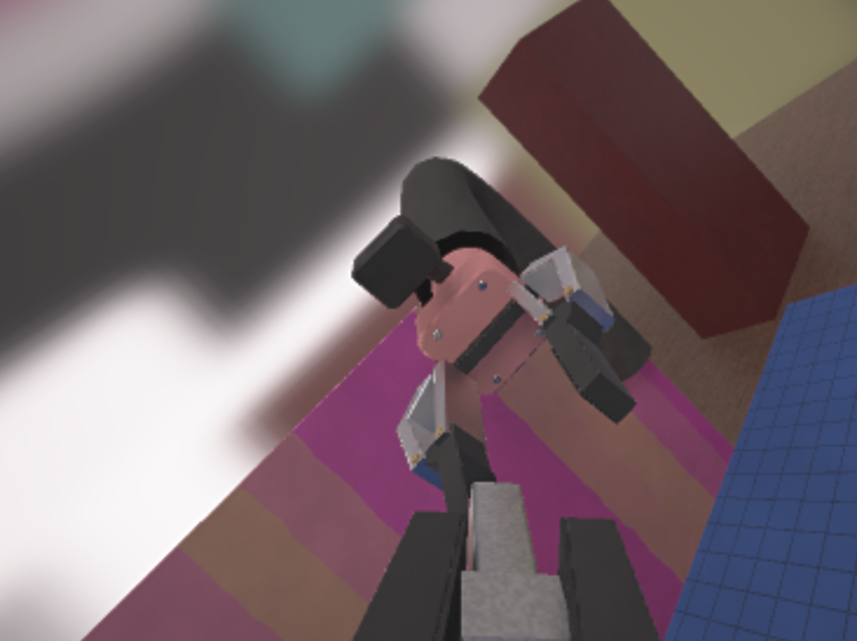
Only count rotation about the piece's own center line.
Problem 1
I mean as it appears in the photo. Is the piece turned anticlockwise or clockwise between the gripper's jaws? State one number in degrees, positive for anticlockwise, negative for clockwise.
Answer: -5

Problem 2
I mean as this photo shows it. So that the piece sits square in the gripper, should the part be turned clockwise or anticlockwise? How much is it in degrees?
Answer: anticlockwise, 5°

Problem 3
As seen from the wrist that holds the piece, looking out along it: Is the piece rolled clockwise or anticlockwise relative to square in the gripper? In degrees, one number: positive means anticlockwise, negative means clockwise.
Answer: -5
